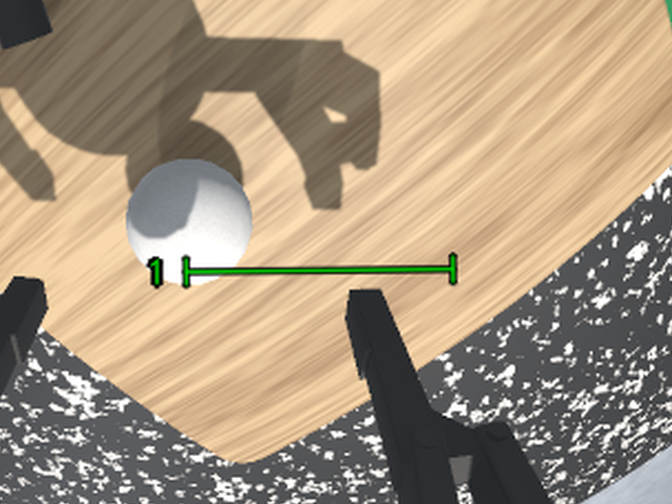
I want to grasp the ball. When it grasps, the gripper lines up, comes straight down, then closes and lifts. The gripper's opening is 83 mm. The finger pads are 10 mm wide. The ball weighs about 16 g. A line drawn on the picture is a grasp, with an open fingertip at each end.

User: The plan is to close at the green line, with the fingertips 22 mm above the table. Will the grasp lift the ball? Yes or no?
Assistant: No
